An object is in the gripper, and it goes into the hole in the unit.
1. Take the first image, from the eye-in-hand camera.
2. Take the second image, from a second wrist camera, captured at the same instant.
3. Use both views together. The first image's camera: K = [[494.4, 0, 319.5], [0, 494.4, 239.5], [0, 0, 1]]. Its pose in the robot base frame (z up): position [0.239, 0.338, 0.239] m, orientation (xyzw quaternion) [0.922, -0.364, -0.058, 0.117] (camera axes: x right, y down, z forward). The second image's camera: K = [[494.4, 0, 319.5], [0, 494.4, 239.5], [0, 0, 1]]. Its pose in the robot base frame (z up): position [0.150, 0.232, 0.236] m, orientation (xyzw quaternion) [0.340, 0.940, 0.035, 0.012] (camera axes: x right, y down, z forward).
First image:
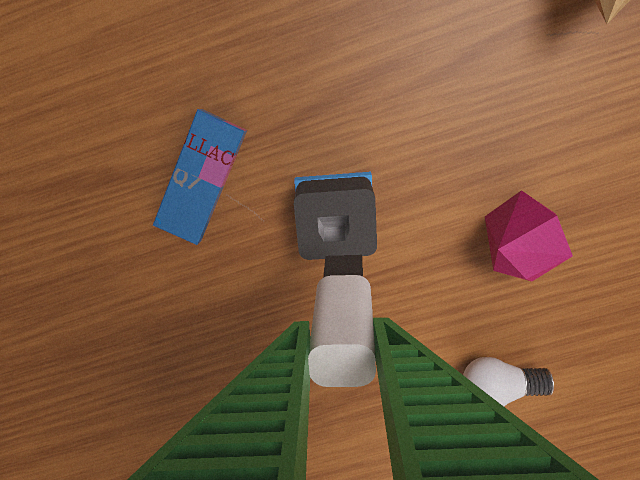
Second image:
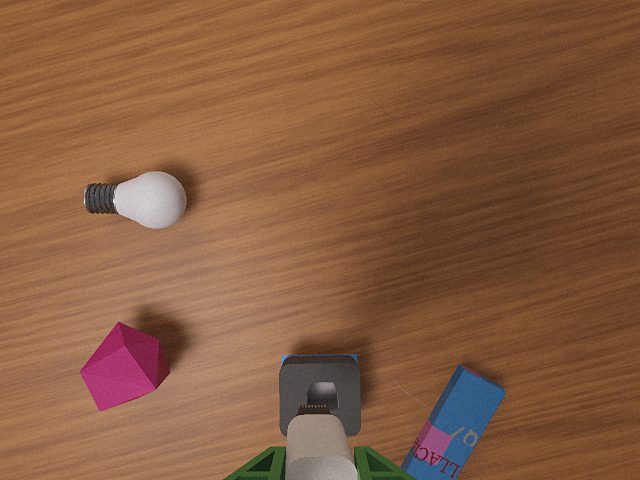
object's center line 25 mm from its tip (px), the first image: (343, 303)
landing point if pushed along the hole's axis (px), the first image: (341, 230)
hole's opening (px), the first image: (333, 228)
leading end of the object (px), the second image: (313, 421)
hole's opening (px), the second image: (322, 396)
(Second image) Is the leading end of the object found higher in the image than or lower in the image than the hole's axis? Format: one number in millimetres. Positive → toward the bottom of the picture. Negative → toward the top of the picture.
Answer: -1
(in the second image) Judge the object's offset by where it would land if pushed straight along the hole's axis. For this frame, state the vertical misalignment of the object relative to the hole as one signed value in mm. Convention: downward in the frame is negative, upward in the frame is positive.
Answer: +1 mm
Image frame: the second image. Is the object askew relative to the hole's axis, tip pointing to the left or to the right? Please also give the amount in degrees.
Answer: 2.8 degrees left
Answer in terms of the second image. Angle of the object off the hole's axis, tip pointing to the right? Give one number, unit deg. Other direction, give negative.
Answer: -2.8
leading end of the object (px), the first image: (344, 268)
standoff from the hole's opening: 39 mm
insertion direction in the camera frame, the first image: [0.01, -0.38, 0.92]
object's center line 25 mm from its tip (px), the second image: (316, 443)
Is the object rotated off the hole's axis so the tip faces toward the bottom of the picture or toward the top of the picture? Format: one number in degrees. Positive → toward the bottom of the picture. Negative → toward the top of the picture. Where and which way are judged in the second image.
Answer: 1.3
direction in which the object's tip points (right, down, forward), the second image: [-0.05, 0.08, 1.00]
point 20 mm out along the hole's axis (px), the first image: (334, 246)
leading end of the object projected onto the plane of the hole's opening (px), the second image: (314, 394)
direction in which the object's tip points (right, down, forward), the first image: [0.06, -0.41, 0.91]
